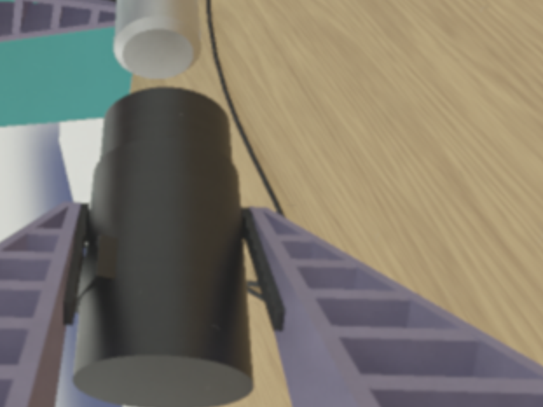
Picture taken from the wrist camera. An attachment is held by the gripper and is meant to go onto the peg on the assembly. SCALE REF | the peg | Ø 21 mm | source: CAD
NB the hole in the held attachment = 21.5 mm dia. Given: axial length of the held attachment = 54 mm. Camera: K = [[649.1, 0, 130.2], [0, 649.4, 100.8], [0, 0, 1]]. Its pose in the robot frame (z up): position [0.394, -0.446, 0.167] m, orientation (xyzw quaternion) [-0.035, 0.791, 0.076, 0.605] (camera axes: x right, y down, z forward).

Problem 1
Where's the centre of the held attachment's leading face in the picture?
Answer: (166, 127)

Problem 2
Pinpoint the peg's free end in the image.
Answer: (157, 54)

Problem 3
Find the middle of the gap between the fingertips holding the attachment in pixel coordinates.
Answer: (164, 213)

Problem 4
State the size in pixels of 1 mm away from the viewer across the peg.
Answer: 3.0

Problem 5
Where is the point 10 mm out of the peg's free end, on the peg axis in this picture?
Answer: (158, 86)

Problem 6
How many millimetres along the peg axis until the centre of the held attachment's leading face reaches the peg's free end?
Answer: 20 mm

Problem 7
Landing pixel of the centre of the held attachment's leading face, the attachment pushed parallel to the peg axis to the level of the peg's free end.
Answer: (165, 60)

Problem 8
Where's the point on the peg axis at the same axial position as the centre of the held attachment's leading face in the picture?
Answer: (158, 121)

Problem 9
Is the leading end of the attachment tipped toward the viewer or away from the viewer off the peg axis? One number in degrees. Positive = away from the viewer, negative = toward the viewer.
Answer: -1

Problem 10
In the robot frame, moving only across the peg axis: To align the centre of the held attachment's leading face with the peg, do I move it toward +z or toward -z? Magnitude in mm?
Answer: +z, 2 mm

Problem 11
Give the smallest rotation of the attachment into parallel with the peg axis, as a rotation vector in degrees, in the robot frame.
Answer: [-1, -1, 1]

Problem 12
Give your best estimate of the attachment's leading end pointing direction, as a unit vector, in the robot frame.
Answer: [0.71, -0.65, -0.27]

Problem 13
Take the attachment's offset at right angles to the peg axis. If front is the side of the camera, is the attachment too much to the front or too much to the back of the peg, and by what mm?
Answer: Too much to the back, 2 mm.

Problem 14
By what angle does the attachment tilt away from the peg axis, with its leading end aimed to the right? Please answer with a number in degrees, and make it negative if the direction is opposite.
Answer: 1

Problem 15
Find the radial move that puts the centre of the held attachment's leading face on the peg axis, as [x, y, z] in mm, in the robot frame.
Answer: [-0.6, -1.5, 2.0]

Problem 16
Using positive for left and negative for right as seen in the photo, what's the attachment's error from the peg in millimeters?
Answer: -2 mm

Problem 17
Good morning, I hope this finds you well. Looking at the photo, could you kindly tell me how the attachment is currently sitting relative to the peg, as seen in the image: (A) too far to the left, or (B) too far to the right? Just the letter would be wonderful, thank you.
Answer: B
